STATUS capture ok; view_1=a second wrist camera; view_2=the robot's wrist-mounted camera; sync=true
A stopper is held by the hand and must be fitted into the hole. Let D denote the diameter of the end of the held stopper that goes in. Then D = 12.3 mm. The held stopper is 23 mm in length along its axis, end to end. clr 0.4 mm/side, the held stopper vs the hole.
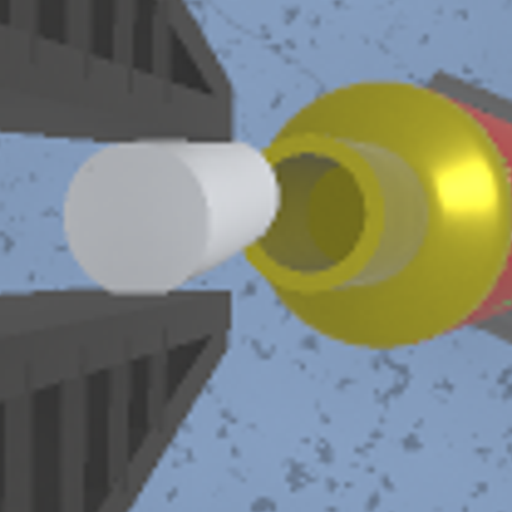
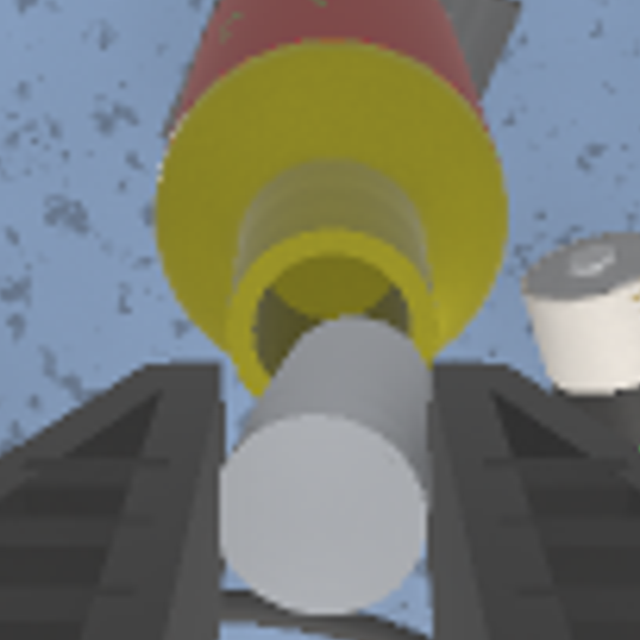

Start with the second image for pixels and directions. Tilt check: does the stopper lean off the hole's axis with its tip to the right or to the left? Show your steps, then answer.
Tip at (356, 388)
20 mm back along its center line: (323, 499)
If it were straight, that would be at (360, 502)
The difference has a component of 36.8 px to the left
At about 16.24 px/mm, that's 36.8 / 16.24 = 2.3 mm
Its tail end leans asin(2.3 / 20) = 7° that way, so its tip points to the right
Final answer: Right

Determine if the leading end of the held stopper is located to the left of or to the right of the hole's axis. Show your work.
Tip at (356, 388), hole at (332, 330)
Gap along the axis ≈ 20.2 mm
Pushed straight in, it lands at (352, 301)
Its miss has a component of 20.8 px to the right
Scale that way ≈ 12.28 px/mm
Offset = 20.8 / 12.28 = 1.7 mm
Final answer: Right

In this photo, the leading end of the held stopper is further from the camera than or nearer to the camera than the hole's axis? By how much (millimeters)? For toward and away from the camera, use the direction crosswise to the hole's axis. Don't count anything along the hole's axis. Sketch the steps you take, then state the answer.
The second image: tip at (356, 388), hole at (332, 330)
The first image: tip at (225, 194), hole at (307, 213)
Let g be the gap along the axis, d the offset away from the second image's camera, and s the offset to the right in the second image
s ≈ 1.7 mm
In the second image it looks 4.1 mm out along the axis: 0.32 g + 0.95 d - 0.02 s = 4.1
In the first image it looks 8.0 mm out along the axis: 0.27 g - 0.96 d + 0.04 s = 8.0
Solving: g = 20.4 mm, d = -2.5 mm
Final answer: Nearer, 2.5 mm

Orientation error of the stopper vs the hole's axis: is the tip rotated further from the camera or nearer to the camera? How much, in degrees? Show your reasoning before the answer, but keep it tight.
Tip at (356, 388)
20 mm back along its center line: (323, 499)
If it were straight, that would be at (360, 502)
The difference has a component of 3.1 px nearer to the camera
At about 15.03 px/mm, that's 3.1 / 15.03 = 0.2 mm
Its tail end leans asin(0.2 / 20) = 1° that way, so its tip points further from the camera
Final answer: Further, 1°
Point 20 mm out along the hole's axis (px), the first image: (251, 211)
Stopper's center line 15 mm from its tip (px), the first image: (169, 210)
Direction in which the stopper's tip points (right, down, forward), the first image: [0.28, -0.12, 0.95]
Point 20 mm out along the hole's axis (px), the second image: (333, 420)
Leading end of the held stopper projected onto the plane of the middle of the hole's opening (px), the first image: (285, 197)
